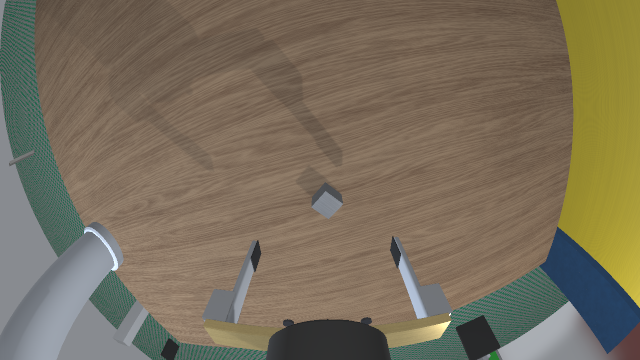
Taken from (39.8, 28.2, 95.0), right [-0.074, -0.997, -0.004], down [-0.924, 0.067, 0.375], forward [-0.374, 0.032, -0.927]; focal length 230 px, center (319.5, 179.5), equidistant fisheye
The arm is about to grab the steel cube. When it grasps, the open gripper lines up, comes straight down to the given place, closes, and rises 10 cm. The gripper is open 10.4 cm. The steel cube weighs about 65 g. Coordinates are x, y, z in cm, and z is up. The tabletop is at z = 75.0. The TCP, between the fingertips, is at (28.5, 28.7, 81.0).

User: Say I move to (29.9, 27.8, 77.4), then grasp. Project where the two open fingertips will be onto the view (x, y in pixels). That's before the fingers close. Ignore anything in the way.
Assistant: (274, 209) and (390, 205)

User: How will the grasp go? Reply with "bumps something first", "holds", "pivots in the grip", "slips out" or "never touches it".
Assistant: never touches it

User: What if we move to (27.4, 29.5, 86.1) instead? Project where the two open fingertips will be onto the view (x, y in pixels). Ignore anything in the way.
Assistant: (237, 305) and (396, 303)

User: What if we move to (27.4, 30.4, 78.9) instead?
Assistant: (249, 242) and (365, 241)
